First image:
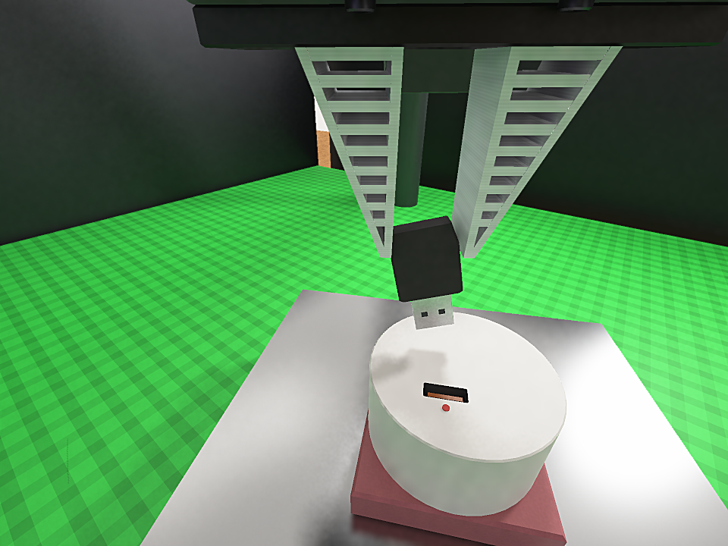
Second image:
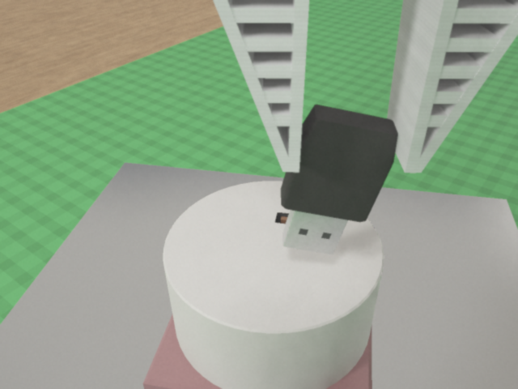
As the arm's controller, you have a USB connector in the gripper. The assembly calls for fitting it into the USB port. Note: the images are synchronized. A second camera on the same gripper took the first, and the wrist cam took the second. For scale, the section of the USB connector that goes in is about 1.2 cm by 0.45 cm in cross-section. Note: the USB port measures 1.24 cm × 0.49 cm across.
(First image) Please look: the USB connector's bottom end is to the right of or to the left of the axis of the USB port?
Left
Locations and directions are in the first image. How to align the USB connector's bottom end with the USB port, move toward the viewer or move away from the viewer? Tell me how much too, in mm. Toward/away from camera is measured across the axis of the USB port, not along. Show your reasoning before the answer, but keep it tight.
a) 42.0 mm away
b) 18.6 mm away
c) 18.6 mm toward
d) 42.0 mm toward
The first image: tip at (433, 323), USB port at (445, 392)
The second image: tip at (307, 244), USB port at (297, 219)
Let g be the gap along the axis, d the offset away from the first image's camera, and s the offset to the right in the first image
s ≈ -6.7 mm
In the first image it looks 19.5 mm out along the axis: 0.65 g + 0.75 d + 0.04 s = 19.5
In the second image it looks -5.6 mm out along the axis: 0.77 g - 0.62 d + 0.14 s = -5.6
Solving: g = 8.9 mm, d = 18.6 mm
=> c
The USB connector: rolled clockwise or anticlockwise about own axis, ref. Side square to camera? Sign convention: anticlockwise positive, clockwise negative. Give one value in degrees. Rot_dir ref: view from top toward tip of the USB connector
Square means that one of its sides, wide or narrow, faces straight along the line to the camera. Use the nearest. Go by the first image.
4
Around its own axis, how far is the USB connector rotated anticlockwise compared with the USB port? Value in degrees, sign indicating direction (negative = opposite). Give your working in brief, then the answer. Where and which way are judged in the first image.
Across its tip, its midline runs from (415, 326) to (452, 320)
Matched to the USB port, that would run from (415, 324) to (453, 322)
So it's rolled about 10° anticlockwise
=> 10
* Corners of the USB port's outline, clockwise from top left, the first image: (423, 382), (467, 389), (468, 403), (423, 396)
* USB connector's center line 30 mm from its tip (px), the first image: (421, 238)
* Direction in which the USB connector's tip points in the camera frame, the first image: [0.21, 0.86, 0.46]
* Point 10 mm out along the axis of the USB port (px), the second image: (299, 190)
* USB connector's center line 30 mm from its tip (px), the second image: (349, 136)
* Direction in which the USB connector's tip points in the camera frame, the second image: [-0.21, 0.76, 0.62]
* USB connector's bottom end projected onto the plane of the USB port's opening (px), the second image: (305, 271)
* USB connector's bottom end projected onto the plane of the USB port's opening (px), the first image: (430, 343)
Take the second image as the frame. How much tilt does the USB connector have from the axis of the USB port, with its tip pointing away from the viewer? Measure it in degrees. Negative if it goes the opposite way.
1
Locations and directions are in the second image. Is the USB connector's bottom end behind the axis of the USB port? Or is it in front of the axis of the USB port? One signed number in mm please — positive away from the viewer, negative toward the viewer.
-19.6
